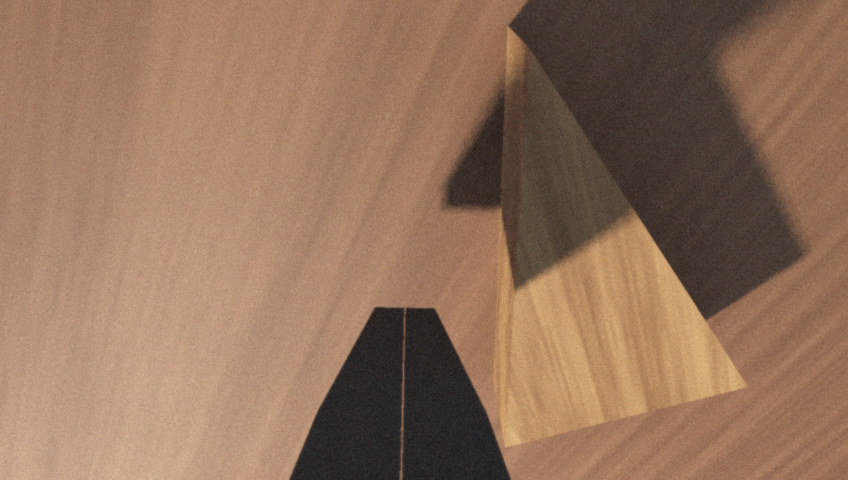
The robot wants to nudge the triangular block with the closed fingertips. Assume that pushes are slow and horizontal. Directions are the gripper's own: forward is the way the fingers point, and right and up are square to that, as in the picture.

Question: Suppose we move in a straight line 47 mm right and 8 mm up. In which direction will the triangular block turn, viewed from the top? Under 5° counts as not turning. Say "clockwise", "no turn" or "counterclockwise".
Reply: clockwise
